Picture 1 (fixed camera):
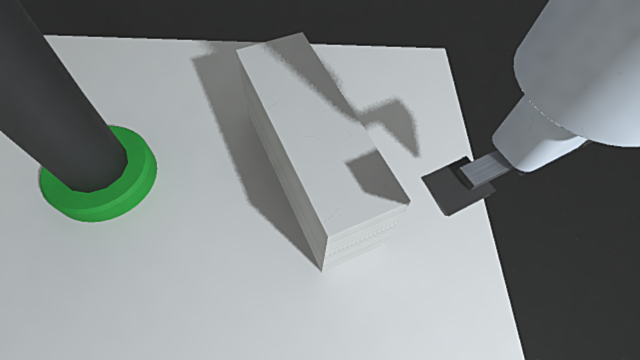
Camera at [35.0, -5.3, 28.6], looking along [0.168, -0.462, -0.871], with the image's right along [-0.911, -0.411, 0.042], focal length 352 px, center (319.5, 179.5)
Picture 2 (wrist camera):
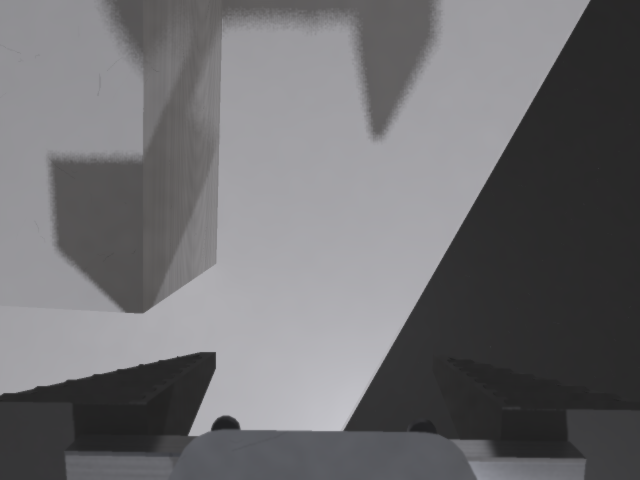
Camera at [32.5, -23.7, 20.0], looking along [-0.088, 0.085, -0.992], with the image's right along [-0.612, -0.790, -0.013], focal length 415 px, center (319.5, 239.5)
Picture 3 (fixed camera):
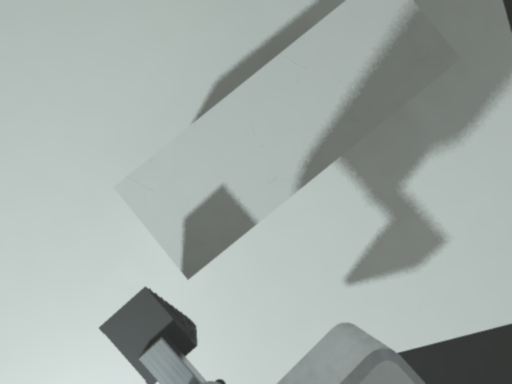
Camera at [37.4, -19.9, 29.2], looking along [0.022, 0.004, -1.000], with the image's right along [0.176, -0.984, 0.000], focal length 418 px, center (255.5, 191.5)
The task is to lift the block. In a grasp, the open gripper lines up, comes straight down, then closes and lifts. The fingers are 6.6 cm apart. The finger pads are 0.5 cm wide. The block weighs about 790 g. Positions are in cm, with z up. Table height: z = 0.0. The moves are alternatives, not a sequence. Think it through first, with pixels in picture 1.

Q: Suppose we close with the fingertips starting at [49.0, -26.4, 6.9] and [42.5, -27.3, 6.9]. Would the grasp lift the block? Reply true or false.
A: Open fingertips: [263, 52] and [334, 70]
Their height above the table: 6.9 cm
Way in: clear.
The fingers overlap it by 1.4 cm from their tips.
They meet a corner or a slope.
That's too steep for friction to hold.
Answer: false

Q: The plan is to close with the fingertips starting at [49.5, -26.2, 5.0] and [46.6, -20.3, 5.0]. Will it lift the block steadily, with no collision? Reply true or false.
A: Open fingertips: [259, 67] and [254, 124]
Their height above the table: 5.0 cm
Way in: a finger hits the block at [259, 97].
Answer: false

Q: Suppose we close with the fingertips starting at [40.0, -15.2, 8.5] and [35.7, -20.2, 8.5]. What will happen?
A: Open fingertips: [298, 182] and [386, 148]
Their height above the table: 8.5 cm
Way in: clear.
Between the pads: nothing. They close 0.3 cm short of it.
Answer: The fingers miss it, and close on air.

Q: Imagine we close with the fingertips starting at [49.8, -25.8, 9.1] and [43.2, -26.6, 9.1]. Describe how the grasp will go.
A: Open fingertips: [247, 31] and [324, 50]
Their height above the table: 9.1 cm
Way in: clear.
Between the pads: nothing. They close 0.9 cm short of it.
Answer: The fingers miss it, and close on air.

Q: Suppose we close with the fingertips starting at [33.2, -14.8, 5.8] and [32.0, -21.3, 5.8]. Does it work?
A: Open fingertips: [386, 244] and [429, 176]
Their height above the table: 5.8 cm
Way in: clear.
The fingers overlap it by 2.3 cm from their tips.
They meet a corner or a slope.
That's too steep for friction to hold.
Answer: No

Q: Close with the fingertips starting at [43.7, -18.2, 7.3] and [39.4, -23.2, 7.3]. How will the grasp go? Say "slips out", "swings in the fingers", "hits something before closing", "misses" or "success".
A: Open fingertips: [271, 138] and [350, 111]
Their height above the table: 7.3 cm
Way in: clear.
The fingers overlap it by 0.9 cm from their tips.
Width at the pads: 5.9 cm
Once gripped, the pads press on it head-on.
Weight: about 790 g
Center of mass: [311, 148], 0.4 cm horizontally from the middle of where it's gripped
The pads can hold that.
Answer: success
